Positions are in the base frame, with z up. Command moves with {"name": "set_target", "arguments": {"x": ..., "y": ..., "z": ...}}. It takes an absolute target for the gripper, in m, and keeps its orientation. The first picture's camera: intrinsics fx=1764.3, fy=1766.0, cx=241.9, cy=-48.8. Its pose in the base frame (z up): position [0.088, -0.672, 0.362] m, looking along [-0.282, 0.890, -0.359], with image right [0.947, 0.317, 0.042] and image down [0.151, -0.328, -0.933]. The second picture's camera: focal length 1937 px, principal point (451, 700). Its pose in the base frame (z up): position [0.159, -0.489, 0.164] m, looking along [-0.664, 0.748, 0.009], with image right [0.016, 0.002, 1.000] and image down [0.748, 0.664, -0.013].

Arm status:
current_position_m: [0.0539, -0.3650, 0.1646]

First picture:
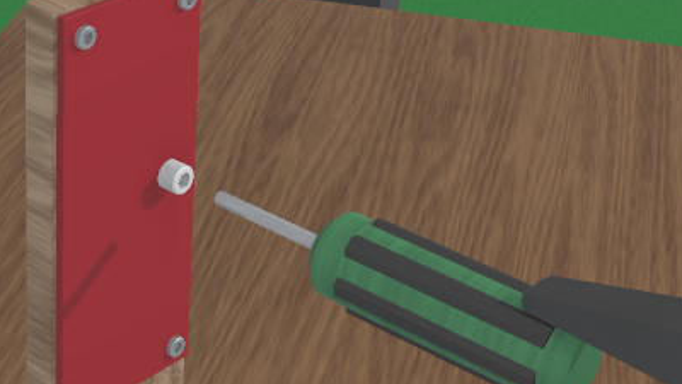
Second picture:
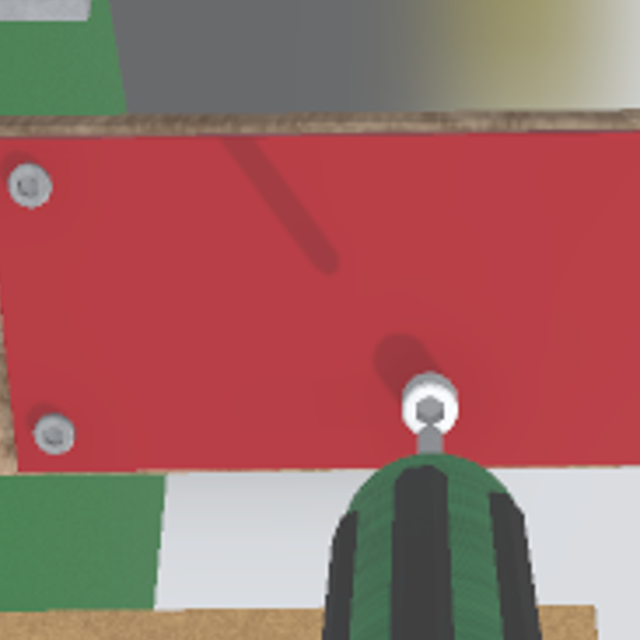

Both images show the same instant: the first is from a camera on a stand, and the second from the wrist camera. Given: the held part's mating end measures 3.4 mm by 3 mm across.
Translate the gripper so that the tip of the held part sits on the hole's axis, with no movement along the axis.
{"name": "set_target", "arguments": {"x": 0.0539, "y": -0.3650, "z": 0.1646}}

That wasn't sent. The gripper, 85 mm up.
{"name": "set_target", "arguments": {"x": 0.0539, "y": -0.3650, "z": 0.2496}}
